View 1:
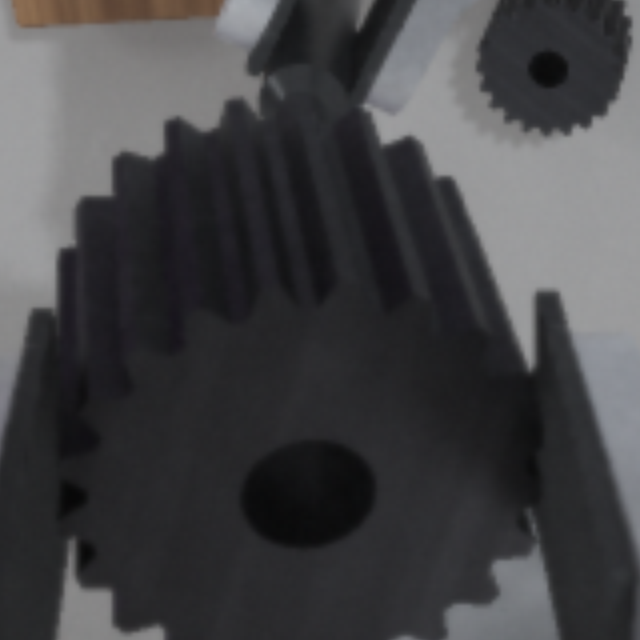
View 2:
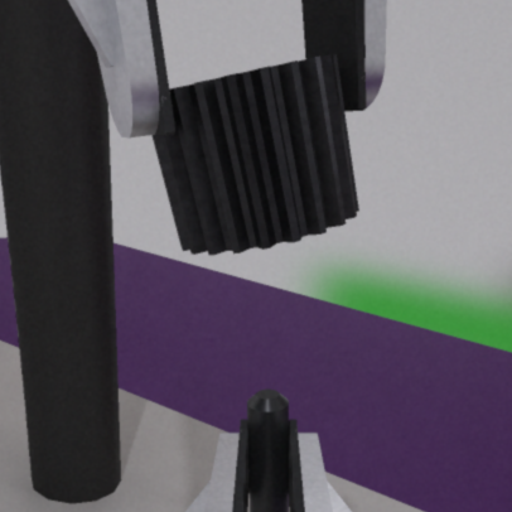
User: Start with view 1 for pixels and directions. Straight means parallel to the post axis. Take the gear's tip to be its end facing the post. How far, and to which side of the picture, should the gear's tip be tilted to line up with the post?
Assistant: 11° to the right

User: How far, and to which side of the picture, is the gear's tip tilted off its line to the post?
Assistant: 11° to the left

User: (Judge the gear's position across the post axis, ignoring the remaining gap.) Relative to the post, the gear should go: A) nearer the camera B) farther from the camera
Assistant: B
